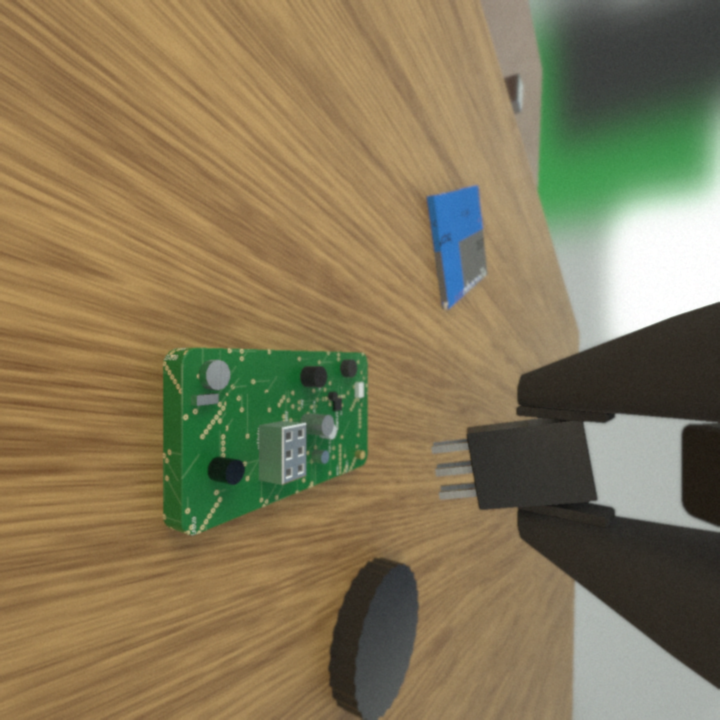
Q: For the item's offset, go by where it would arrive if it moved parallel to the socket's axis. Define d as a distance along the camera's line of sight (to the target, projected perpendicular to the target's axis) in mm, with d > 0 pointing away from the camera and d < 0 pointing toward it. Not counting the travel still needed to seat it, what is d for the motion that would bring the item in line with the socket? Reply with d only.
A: 1.3

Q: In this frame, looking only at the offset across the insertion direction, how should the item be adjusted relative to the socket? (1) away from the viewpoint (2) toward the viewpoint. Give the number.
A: 1

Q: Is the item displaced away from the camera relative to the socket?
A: No

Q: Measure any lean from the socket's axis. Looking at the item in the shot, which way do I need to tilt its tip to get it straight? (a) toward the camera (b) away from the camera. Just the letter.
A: b

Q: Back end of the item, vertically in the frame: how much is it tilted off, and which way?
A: 14°, up

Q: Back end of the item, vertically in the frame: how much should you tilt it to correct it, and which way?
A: 14°, down

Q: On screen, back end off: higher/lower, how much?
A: Higher, 14°

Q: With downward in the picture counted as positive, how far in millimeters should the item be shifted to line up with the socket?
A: +0.8 mm

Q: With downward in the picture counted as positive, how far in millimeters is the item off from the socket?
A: -0.8 mm

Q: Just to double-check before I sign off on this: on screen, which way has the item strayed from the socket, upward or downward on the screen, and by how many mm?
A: Upward, 0.8 mm
